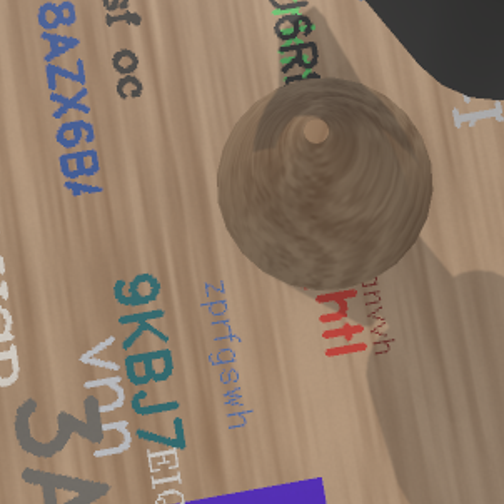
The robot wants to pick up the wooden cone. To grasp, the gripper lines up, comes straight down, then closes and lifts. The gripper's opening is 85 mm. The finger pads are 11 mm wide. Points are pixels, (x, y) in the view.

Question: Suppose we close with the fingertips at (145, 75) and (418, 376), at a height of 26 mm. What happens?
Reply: A finger catches its edge, and pushes it aside.
